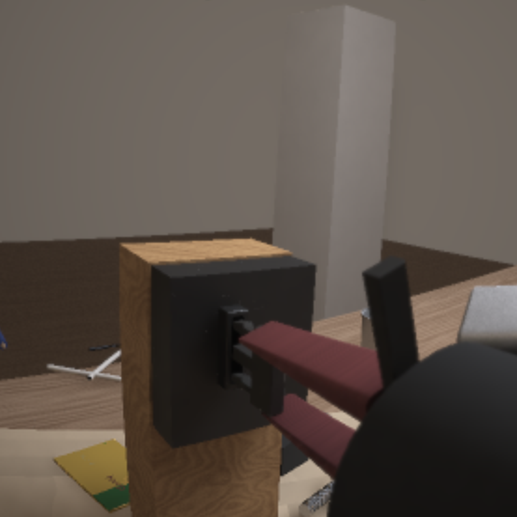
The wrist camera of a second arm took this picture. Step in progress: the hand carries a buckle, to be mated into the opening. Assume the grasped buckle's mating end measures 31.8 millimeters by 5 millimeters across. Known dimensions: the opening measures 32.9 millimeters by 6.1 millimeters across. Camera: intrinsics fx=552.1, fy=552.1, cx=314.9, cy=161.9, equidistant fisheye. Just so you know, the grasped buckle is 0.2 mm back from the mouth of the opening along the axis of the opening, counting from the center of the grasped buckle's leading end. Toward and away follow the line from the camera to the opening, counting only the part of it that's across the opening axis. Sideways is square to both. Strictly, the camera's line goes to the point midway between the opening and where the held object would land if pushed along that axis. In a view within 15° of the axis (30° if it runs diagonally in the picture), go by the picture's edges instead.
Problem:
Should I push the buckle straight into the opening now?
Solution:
Yes. It's lined up and straight, so push it straight in.

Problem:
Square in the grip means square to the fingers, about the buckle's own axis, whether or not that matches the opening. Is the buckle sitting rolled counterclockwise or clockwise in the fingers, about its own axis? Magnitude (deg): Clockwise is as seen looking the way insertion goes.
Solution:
clockwise, 18.9 degrees
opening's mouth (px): x=237, y=351
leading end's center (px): x=237, y=351
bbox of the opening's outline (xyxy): [230, 315, 244, 385]
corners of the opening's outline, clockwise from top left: x=232, y=316, x=244, y=315, x=241, y=383, x=230, y=385
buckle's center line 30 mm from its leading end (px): x=275, y=376
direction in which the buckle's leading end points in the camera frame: [-0.62, -0.07, 0.79]
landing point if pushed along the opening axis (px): x=237, y=350
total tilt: 0.0 degrees
